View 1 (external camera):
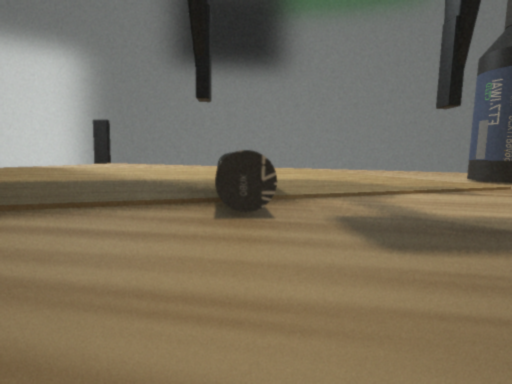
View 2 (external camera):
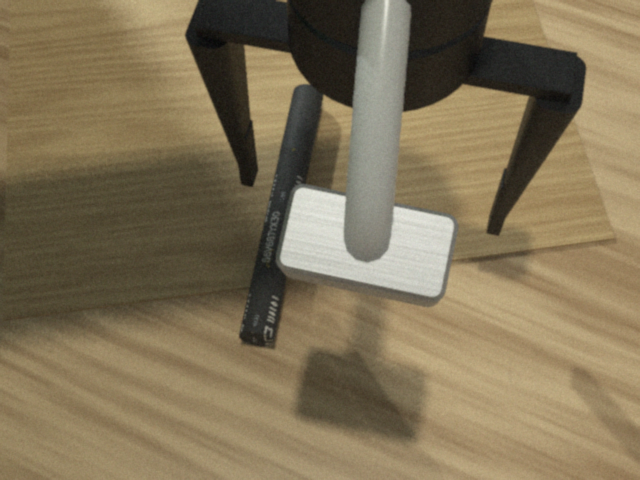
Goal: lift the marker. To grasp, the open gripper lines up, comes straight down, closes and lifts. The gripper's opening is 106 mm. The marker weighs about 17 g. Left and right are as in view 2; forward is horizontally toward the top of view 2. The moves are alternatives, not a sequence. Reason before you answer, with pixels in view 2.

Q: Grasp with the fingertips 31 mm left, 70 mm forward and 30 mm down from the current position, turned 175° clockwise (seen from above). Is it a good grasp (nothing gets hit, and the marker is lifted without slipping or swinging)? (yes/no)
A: Open fingertips: (203, 104) and (406, 127)
Their height above the table: 8 mm
Way in: clear.
The fingers overlap it by 8 mm from their tips.
Width at the pads: 15 mm
Once gripped, the pads press on it about 5° from head-on.
Weight: about 17 g
Center of mass: (284, 206), 55 mm horizontally from the middle of where it's gripped
The pads can hold that.
Answer: yes

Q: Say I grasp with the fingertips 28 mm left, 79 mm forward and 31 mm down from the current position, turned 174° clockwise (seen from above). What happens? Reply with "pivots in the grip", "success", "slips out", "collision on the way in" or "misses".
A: Open fingertips: (208, 92) and (410, 112)
Their height above the table: 7 mm
Way in: clear.
The fingers overlap it by 9 mm from their tips.
Width at the pads: 16 mm
Once gripped, the pads press on it head-on.
Weight: about 17 g
Center of mass: (284, 206), 65 mm horizontally from the middle of where it's gripped
The pads can hold that.
Answer: success

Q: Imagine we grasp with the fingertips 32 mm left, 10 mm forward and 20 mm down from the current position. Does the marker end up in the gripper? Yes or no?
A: Open fingertips: (192, 183) and (409, 226)
Their height above the table: 19 mm
Way in: clear.
Between the pads: nothing. They close 3 mm short of it.
Answer: No
